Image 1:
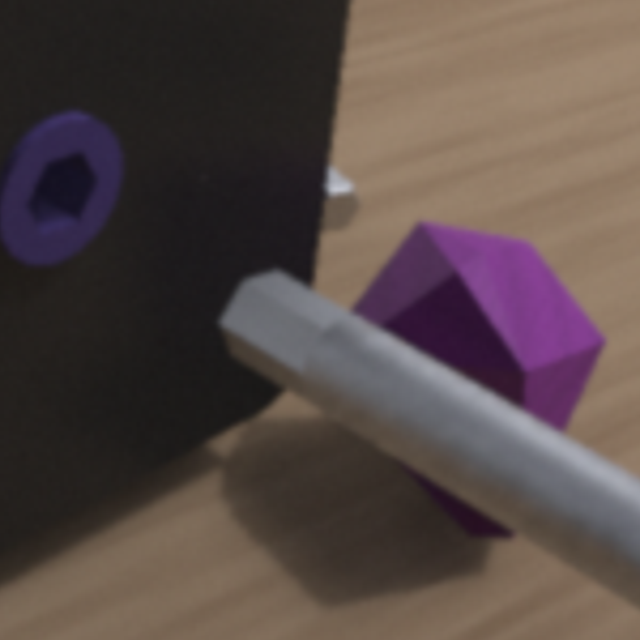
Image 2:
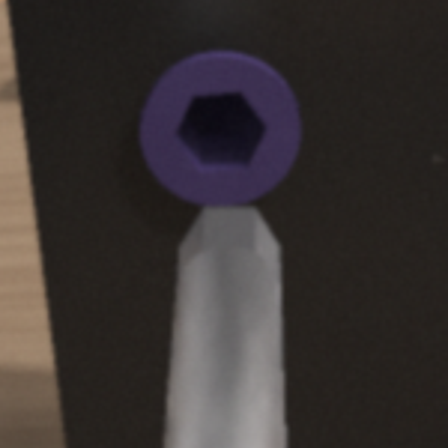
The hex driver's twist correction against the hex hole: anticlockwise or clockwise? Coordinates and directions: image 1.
The twist correction is anticlockwise.

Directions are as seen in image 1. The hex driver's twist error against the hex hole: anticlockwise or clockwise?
The twist error is clockwise.

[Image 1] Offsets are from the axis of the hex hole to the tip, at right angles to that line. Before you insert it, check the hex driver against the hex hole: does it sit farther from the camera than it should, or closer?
Farther

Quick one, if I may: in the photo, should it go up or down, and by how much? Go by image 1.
Up, 0.7 mm

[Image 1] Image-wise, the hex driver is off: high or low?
Low

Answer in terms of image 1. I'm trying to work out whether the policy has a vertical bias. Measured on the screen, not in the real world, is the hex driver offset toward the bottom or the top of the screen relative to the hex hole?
Bottom

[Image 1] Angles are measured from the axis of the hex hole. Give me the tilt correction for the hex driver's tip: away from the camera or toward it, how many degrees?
Toward the camera, 2°

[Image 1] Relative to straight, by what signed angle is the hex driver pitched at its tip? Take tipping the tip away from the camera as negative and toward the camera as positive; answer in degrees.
-2°

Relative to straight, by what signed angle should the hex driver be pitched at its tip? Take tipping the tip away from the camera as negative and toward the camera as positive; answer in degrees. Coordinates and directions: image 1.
+2°
